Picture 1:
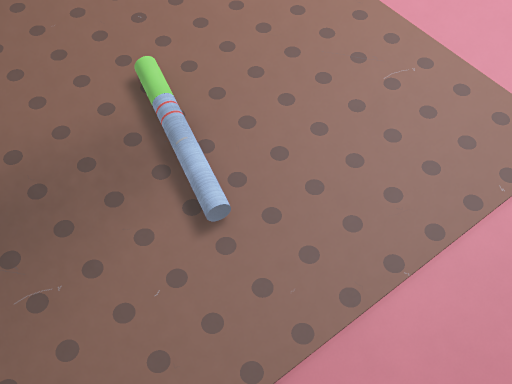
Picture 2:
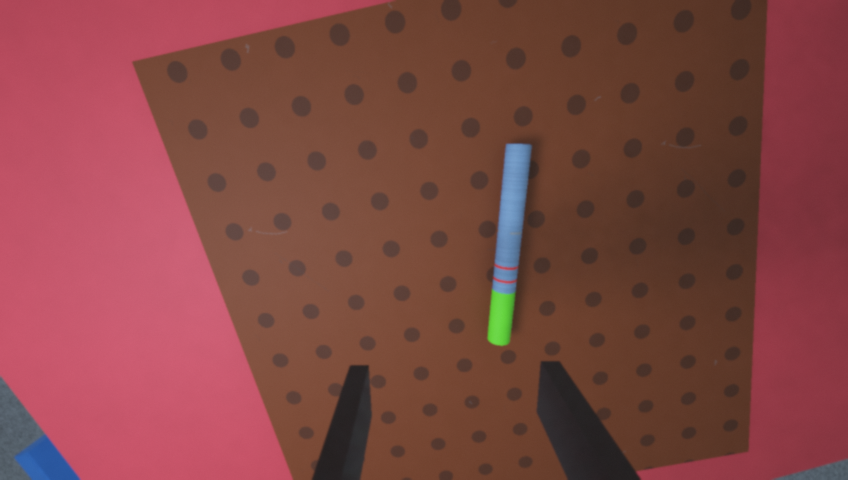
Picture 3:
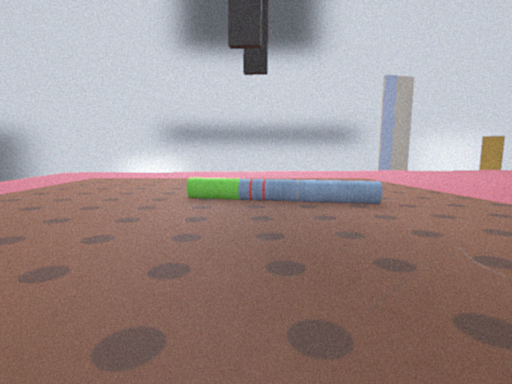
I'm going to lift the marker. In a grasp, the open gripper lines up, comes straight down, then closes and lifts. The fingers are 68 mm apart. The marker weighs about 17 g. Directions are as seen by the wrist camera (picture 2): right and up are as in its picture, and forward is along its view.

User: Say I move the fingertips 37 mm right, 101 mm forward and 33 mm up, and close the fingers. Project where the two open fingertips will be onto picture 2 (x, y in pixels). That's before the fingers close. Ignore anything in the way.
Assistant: (446, 279) and (540, 277)

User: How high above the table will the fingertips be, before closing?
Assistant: 8 mm

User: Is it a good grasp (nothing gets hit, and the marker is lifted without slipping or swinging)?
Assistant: Yes

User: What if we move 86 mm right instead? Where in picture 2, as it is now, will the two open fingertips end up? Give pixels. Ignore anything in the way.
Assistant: (583, 390) and (749, 386)

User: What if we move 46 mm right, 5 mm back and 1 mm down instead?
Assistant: (486, 397) and (660, 393)

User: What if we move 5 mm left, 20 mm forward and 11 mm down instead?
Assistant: (365, 393) and (511, 390)
